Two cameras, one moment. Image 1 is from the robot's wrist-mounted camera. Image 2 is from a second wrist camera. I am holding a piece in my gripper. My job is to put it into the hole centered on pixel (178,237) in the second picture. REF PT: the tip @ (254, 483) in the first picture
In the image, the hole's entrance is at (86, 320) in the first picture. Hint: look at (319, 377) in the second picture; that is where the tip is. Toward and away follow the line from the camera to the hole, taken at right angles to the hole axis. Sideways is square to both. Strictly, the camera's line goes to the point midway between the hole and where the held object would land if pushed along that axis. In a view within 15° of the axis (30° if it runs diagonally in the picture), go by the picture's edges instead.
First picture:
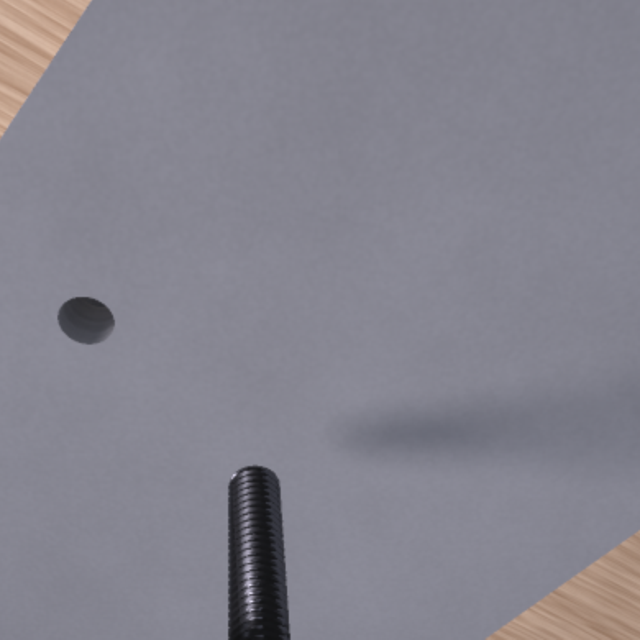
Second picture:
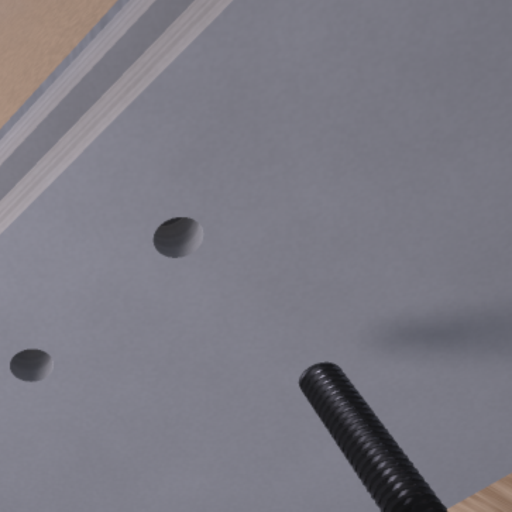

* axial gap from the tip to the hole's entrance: 0.008 m
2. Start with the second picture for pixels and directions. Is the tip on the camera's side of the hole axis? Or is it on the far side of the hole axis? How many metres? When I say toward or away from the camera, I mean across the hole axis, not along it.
0.024 m to the far side
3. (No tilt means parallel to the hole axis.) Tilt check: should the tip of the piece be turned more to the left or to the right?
right
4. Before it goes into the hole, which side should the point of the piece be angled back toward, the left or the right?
It should be angled back toward the right.
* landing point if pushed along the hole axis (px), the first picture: (257, 438)
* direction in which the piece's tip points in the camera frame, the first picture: [-0.04, -0.47, 0.88]
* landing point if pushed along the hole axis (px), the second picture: (297, 338)
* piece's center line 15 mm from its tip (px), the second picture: (384, 469)
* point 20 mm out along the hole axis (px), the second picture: (223, 340)
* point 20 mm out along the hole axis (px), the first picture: (38, 440)
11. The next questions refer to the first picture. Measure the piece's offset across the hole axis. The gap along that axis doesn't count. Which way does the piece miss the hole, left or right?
right
